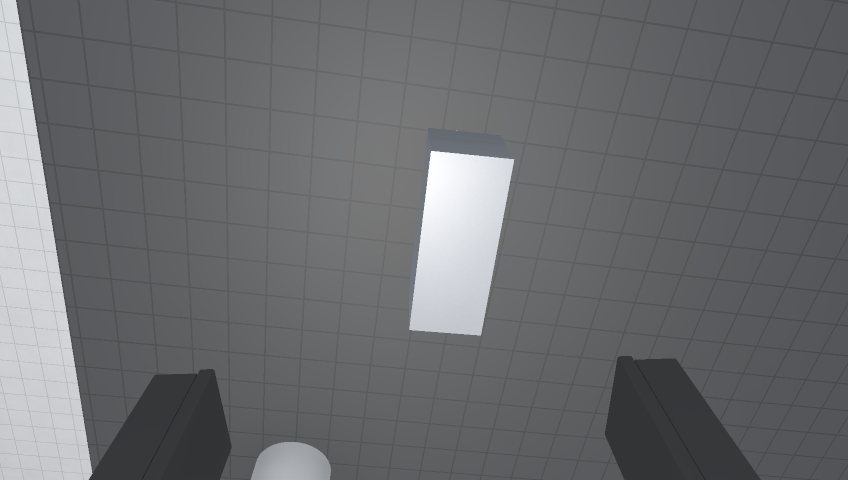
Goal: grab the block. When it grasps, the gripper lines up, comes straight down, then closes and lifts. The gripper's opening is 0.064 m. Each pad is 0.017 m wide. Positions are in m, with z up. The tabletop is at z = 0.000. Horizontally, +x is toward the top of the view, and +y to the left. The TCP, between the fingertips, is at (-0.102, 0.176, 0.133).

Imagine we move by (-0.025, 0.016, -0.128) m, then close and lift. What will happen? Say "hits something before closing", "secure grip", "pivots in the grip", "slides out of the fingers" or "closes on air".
hits something before closing

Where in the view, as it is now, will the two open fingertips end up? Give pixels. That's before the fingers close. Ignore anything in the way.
(291, 227) and (453, 222)

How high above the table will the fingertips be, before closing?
0.005 m
